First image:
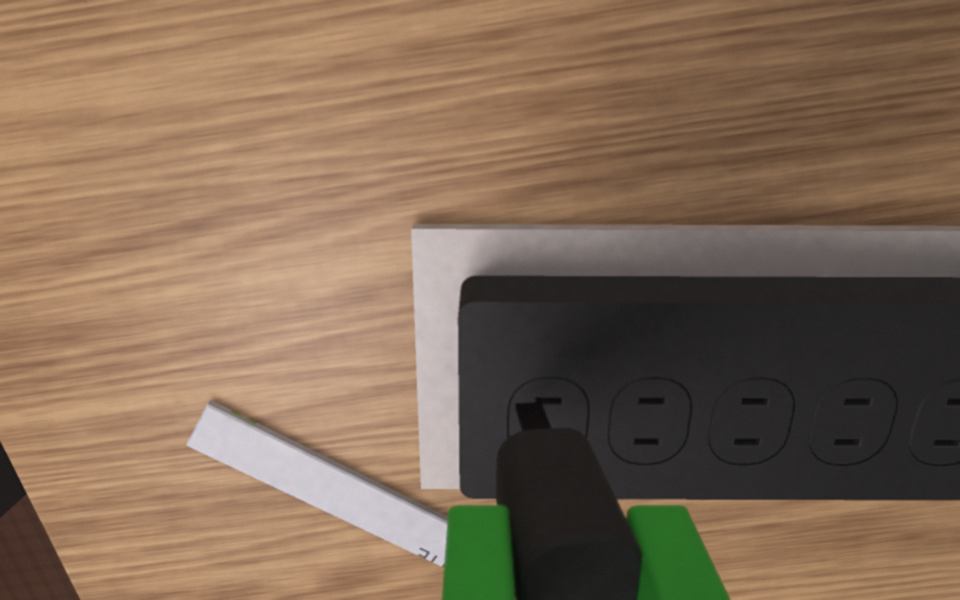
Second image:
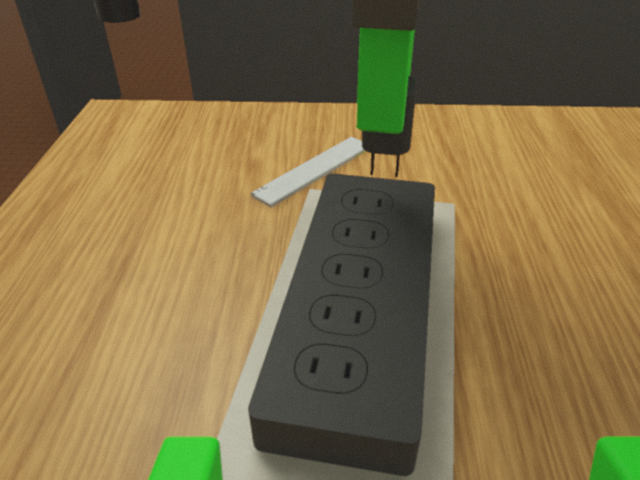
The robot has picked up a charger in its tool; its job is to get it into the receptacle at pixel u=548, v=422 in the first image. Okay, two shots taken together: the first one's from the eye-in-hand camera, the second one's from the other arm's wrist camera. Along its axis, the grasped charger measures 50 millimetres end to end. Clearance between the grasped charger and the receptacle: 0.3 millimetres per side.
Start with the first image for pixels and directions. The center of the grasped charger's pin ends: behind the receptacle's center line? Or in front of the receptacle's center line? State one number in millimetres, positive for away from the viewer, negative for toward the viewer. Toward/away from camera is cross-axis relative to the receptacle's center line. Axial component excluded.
-8.5
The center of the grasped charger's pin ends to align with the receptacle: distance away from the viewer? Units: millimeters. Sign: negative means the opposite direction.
8.5
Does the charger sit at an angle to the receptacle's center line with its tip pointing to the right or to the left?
left
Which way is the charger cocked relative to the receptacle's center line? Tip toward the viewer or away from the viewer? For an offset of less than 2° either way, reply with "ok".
ok
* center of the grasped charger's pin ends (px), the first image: (527, 427)
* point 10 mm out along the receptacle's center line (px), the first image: (552, 443)
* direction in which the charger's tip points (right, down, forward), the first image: [-0.11, -0.35, 0.93]
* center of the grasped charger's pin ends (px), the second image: (384, 173)
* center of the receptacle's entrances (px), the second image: (367, 201)
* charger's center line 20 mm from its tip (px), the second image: (386, 140)
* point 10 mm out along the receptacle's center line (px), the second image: (368, 185)
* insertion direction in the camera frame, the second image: [0.00, 0.77, 0.63]
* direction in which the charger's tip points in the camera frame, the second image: [0.02, 0.70, 0.71]
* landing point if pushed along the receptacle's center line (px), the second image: (382, 195)
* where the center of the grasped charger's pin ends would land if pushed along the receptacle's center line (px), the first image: (523, 398)
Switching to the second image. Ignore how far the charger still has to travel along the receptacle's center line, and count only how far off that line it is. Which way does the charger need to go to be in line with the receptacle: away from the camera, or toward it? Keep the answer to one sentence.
It needs to go toward the camera.
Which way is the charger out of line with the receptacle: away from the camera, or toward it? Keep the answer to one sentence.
It is out of line away from the camera.
